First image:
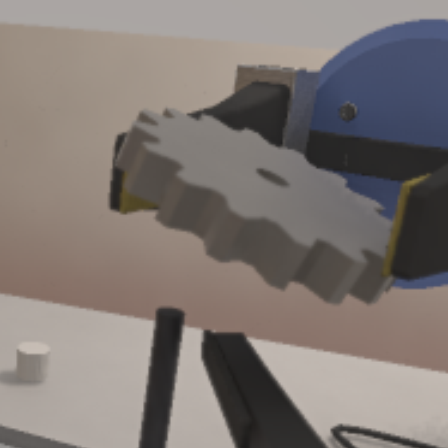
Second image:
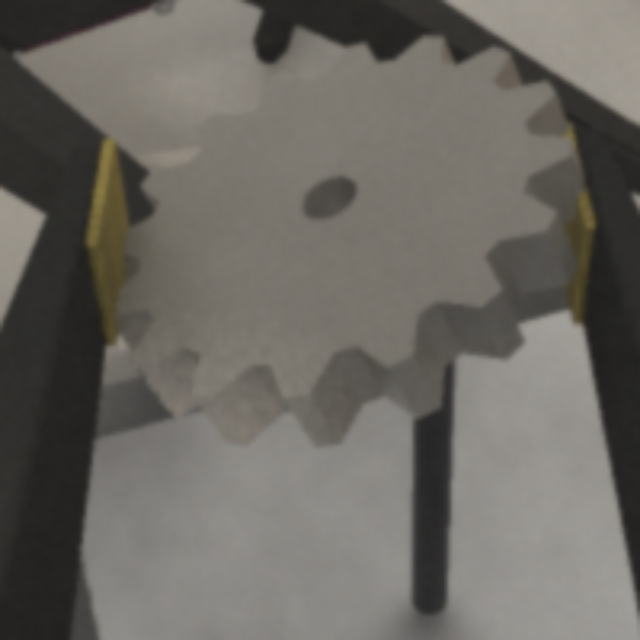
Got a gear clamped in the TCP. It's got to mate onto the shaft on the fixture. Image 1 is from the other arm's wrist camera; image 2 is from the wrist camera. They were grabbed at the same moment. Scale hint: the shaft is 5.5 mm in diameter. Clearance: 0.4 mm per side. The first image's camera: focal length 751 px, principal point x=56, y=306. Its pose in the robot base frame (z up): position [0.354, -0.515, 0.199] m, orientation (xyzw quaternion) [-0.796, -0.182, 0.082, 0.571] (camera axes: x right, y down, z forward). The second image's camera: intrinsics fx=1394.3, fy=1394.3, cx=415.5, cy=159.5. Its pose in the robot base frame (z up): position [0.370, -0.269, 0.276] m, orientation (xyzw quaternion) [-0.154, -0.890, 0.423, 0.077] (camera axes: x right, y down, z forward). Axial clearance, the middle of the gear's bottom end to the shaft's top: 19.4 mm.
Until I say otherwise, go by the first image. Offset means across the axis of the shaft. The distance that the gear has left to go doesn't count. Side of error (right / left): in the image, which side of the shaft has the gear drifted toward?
Right

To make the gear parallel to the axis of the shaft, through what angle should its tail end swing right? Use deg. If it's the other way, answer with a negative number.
-18

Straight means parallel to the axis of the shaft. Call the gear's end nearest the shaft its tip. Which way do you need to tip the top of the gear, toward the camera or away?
away

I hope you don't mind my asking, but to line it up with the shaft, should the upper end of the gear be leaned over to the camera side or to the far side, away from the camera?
Far side
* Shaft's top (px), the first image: x=170, y=311
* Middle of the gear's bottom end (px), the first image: x=251, y=216
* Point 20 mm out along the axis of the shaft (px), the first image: x=185, y=207
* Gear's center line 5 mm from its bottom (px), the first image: x=264, y=192
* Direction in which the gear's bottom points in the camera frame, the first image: [-0.35, 0.79, 0.50]
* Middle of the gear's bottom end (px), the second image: x=356, y=247
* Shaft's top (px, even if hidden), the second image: x=435, y=319
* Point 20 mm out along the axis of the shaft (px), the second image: x=438, y=196
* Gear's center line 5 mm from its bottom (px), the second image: x=339, y=216
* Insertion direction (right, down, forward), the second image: [-0.01, 0.78, 0.63]
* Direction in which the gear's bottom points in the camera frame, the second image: [0.34, 0.71, 0.62]
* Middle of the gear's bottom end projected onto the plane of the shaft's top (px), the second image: x=359, y=367
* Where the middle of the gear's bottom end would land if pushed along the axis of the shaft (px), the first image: x=234, y=316

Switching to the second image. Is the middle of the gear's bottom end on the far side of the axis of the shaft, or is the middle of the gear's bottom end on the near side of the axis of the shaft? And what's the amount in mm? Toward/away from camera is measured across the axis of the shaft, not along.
Near side, 7.9 mm
